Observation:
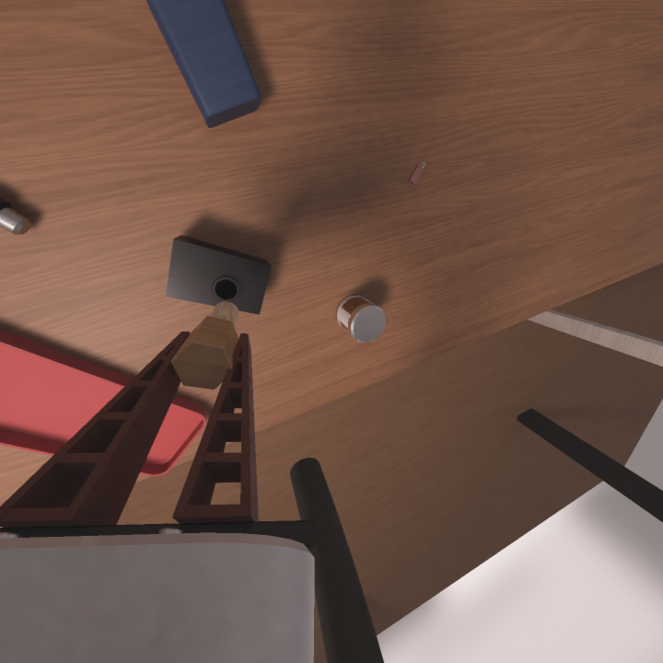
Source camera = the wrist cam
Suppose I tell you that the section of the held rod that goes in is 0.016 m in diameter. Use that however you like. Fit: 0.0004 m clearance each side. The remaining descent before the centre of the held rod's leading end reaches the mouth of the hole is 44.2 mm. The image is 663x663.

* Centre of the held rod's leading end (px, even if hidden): (227, 312)
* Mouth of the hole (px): (226, 289)
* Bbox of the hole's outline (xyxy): [214, 279, 237, 299]
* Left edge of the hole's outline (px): (215, 290)
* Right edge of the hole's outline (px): (236, 288)
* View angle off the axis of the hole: 14 deg
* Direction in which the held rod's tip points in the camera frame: [-0.24, -0.36, 0.90]
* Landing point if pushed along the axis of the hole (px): (226, 294)

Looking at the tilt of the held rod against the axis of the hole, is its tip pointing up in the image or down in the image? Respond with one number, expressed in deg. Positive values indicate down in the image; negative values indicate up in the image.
2

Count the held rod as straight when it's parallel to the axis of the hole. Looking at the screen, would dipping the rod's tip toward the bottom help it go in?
No

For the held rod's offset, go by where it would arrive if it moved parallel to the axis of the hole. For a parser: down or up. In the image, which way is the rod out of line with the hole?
down

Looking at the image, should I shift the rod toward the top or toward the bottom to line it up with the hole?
Shift it toward the top of the image.

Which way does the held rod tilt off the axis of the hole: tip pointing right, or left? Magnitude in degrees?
7 deg right

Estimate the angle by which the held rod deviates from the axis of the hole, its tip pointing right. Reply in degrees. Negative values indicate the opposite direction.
7
